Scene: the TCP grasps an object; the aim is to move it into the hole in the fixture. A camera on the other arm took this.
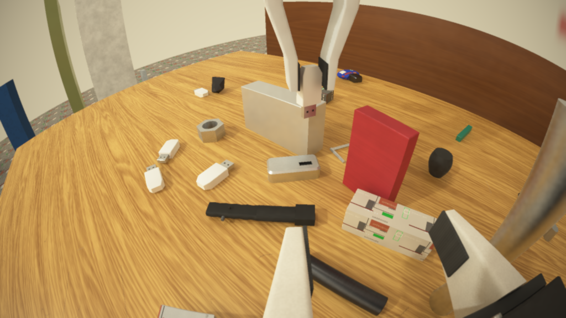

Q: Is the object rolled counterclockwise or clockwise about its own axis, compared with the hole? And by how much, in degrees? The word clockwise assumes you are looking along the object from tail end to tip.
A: Hard to tell from this view: somewhere between 2.0 degrees counterclockwise and 33.0 degrees counterclockwise. A closer look or another angle would help.
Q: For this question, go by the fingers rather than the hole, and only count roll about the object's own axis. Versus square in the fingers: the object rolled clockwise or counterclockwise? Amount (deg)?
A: Unclear from this view: somewhere between 13.0 degrees counterclockwise and 44.0 degrees counterclockwise. A closer look or another angle would help.
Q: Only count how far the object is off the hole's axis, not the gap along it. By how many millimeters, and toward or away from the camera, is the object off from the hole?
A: 6 mm toward the camera.
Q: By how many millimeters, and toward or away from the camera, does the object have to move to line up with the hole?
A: 6 mm away from the camera.
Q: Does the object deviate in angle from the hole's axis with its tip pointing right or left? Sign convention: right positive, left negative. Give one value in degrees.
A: 0.0
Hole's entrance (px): (305, 163)
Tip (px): (308, 116)
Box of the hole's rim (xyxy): [298, 161, 312, 165]
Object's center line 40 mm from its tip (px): (309, 69)
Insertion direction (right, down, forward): [0.02, 0.79, 0.61]
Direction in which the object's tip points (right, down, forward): [0.02, 0.79, 0.61]
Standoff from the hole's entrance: 55 mm
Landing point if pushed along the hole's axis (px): (306, 167)
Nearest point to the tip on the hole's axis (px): (307, 113)
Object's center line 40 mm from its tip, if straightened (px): (309, 69)
